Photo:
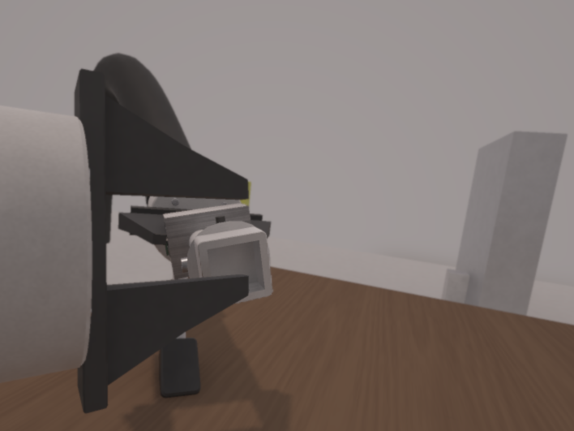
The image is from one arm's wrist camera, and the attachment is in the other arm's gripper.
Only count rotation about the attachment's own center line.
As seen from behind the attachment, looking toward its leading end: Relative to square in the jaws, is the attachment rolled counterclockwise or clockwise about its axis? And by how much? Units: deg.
Clockwise, 12 degrees
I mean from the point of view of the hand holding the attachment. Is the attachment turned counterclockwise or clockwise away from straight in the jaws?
Clockwise
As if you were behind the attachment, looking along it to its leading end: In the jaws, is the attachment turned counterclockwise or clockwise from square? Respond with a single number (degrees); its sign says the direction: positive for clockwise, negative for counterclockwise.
+12
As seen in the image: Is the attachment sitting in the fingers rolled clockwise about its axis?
No
